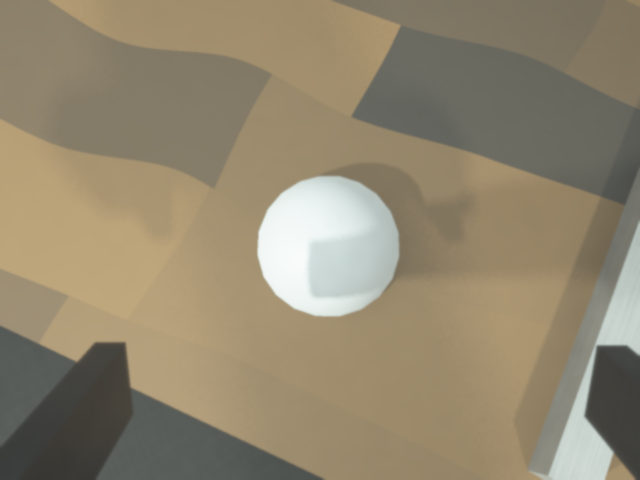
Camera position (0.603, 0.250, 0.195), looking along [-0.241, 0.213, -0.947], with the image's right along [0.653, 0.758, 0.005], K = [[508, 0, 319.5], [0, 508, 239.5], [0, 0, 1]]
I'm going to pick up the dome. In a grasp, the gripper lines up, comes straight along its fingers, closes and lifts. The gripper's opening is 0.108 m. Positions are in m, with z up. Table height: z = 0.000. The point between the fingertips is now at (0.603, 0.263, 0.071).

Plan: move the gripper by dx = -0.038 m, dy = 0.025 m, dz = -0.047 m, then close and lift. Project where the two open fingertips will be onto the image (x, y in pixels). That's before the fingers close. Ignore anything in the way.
(177, 252) and (481, 254)

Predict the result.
It slips out as the fingers close.

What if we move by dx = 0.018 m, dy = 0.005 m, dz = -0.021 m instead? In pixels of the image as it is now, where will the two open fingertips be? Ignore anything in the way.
(212, 418) and (610, 420)
